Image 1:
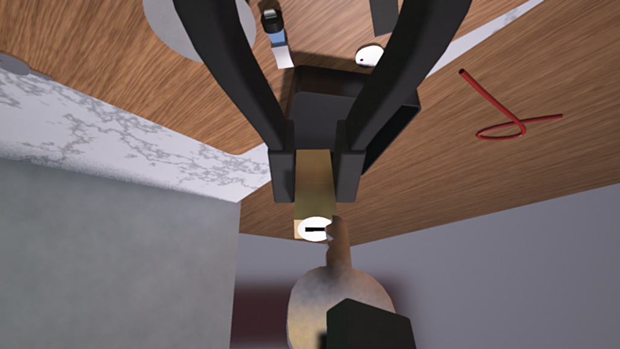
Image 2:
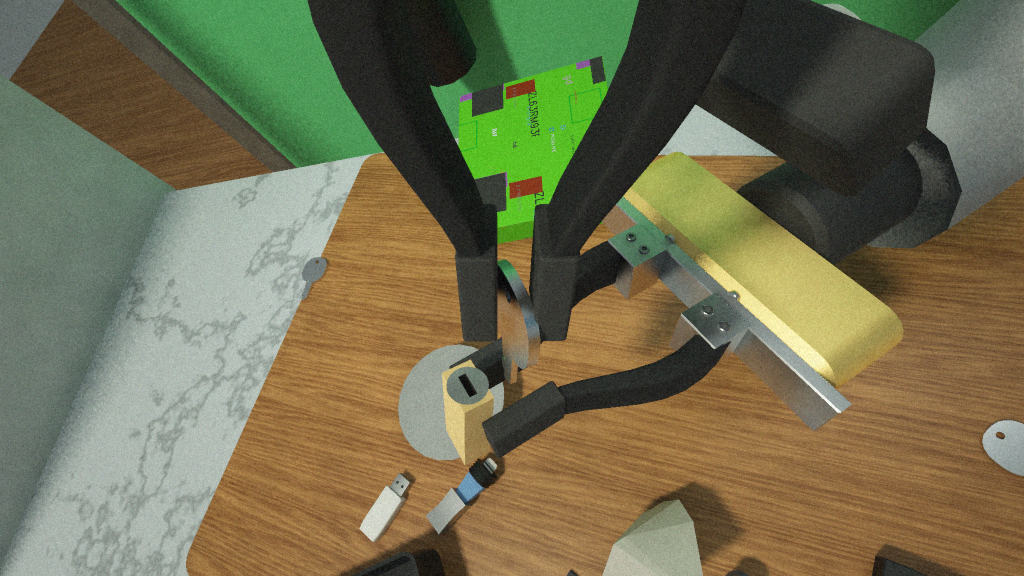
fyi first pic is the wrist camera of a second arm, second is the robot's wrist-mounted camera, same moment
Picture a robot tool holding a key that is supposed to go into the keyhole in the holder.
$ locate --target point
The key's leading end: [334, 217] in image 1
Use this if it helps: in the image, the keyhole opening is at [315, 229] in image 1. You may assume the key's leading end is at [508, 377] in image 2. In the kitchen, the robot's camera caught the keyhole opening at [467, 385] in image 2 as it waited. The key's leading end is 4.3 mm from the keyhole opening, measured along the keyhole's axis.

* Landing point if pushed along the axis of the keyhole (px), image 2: [507, 384]

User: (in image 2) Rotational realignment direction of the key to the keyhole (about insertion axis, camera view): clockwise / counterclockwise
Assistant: counterclockwise

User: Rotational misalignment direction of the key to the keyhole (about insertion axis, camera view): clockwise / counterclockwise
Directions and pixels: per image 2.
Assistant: clockwise

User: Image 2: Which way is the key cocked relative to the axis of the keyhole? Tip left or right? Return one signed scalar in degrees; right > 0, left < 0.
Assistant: 2

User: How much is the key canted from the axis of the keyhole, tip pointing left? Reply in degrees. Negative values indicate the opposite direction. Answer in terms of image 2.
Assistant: -2

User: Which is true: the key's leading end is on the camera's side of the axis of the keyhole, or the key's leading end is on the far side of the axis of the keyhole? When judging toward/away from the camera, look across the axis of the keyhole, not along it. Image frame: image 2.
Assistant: Far side

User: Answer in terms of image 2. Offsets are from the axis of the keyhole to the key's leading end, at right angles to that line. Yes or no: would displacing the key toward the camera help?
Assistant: Yes
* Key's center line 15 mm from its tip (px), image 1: [337, 256]
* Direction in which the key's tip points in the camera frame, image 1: [0.01, -0.66, 0.75]
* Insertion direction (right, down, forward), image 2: [-0.07, 0.64, 0.76]
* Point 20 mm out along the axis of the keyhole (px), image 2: [467, 350]
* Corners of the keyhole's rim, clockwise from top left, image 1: [304, 226], [327, 226], [326, 231], [304, 231]

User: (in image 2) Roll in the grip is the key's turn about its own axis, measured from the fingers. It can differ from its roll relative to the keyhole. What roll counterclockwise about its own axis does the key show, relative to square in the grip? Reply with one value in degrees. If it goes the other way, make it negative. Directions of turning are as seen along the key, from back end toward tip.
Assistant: 21
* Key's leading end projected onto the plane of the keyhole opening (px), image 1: [333, 208]
